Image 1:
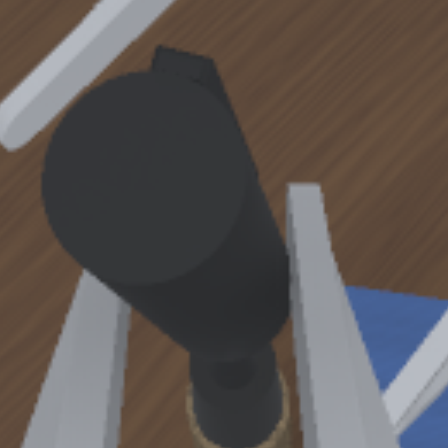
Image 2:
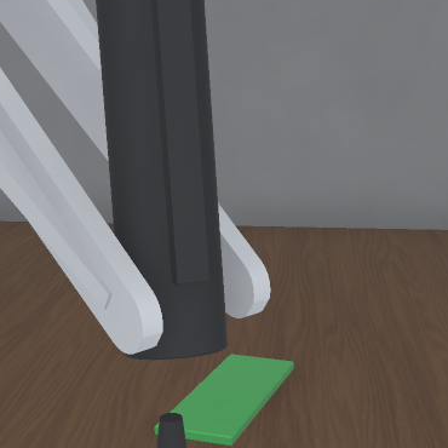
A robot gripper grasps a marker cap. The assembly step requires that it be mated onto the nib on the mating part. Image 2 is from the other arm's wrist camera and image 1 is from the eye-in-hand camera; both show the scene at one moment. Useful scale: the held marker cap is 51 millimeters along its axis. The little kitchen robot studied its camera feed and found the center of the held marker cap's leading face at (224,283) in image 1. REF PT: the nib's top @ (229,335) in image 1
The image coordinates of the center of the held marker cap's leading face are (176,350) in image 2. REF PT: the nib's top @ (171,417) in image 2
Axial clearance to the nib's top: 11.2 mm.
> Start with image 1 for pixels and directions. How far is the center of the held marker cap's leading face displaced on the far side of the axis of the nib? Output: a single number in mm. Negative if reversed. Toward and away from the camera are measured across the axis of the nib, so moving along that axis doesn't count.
1.7
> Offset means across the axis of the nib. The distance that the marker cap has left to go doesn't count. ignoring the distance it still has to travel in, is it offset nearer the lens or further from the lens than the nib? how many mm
further from the lens, 1.7 mm
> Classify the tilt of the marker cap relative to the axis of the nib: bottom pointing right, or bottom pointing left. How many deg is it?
5 degrees right
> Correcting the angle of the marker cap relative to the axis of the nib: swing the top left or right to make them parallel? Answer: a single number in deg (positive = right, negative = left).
5
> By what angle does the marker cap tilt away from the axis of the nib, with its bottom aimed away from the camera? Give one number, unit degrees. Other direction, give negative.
10
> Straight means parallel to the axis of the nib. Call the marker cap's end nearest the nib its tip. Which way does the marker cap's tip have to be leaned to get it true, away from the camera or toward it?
Toward
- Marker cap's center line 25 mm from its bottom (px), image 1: (191,239)
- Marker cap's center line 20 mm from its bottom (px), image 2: (166,213)
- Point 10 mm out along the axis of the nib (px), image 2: (169,355)
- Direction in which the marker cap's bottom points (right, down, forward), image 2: [0.06, 0.99, 0.09]
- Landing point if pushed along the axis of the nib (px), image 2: (177,421)
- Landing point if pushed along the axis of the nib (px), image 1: (228,319)
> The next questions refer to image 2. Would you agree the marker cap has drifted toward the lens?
Yes
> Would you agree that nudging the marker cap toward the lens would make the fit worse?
Yes
